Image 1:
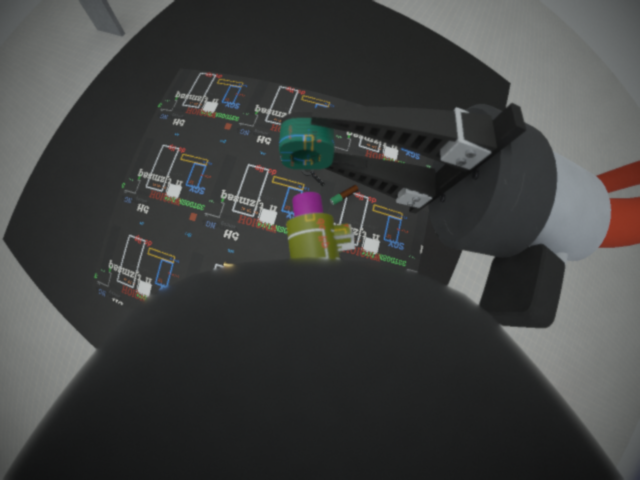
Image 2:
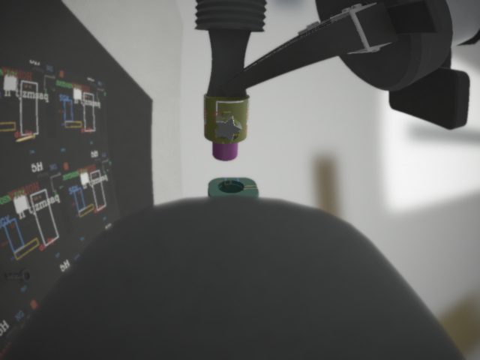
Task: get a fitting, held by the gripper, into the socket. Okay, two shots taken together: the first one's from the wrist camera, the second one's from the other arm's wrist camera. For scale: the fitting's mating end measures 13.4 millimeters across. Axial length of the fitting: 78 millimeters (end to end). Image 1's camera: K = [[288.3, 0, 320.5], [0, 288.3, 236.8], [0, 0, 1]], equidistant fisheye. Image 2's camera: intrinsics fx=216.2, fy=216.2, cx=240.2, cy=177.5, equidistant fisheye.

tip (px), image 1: (306, 197)
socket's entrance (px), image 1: (305, 157)
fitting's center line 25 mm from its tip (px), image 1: (313, 249)
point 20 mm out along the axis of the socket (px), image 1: (304, 195)
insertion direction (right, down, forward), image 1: [-0.01, -0.97, 0.24]
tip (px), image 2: (224, 155)
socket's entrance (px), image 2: (231, 186)
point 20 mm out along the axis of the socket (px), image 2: (231, 153)
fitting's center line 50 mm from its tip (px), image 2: (228, 57)
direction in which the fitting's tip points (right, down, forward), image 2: [-0.06, 0.82, 0.56]
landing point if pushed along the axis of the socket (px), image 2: (224, 187)
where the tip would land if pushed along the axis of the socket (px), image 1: (306, 161)

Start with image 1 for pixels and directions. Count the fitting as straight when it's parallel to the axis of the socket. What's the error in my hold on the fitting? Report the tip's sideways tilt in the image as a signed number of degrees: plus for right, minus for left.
-8°

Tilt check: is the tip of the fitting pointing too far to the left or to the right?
left

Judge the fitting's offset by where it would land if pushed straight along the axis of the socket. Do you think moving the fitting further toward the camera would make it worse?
No

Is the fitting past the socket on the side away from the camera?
Yes

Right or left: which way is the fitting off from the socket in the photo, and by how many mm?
Right, 0.8 mm

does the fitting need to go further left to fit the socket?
yes

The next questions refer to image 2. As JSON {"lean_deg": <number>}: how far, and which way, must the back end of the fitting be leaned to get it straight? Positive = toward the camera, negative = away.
{"lean_deg": -8}

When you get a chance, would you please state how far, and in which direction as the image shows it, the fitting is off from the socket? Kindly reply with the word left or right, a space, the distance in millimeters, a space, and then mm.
left 3.6 mm

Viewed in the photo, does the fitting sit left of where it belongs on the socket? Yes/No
Yes

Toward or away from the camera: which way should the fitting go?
Away from the camera

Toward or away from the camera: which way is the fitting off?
Toward the camera
